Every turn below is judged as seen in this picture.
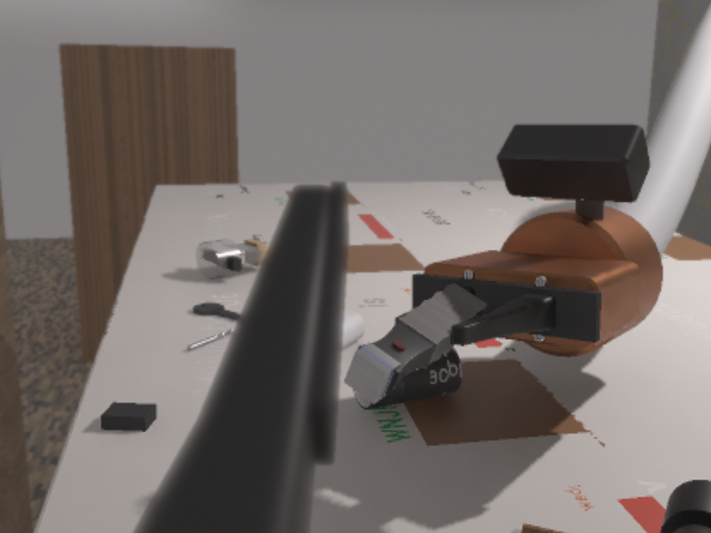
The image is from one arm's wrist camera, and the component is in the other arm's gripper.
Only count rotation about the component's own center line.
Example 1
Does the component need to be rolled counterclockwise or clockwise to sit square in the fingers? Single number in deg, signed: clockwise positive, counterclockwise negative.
-28
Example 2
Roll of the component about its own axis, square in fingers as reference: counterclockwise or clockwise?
clockwise
